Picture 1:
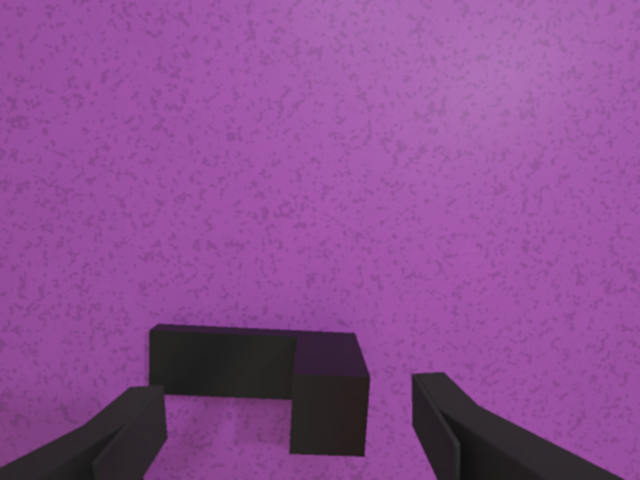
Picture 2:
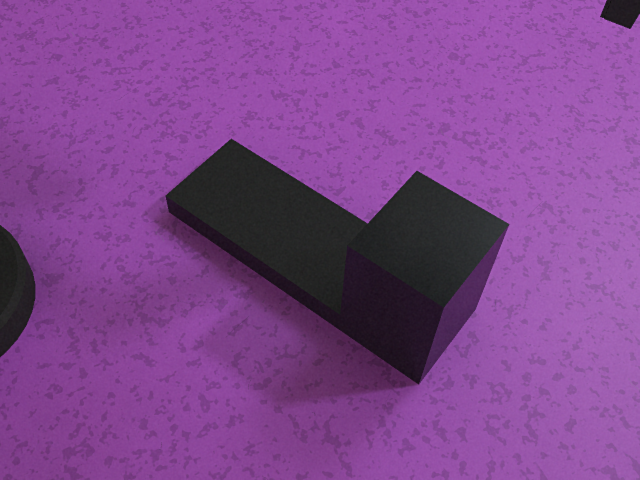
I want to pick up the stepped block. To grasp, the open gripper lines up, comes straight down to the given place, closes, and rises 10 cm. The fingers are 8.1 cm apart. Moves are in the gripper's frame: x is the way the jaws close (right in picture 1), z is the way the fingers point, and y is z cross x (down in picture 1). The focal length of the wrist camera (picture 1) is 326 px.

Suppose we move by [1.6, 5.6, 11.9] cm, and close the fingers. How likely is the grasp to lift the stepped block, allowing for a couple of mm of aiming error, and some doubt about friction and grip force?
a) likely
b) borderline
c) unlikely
a

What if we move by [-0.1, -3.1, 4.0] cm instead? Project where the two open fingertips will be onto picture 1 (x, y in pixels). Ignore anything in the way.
[199, 289] and [381, 281]

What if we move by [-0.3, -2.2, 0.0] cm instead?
[150, 347] and [400, 336]

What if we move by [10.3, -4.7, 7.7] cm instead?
[407, 237] and [550, 232]

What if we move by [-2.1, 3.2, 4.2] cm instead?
[167, 424] and [341, 415]
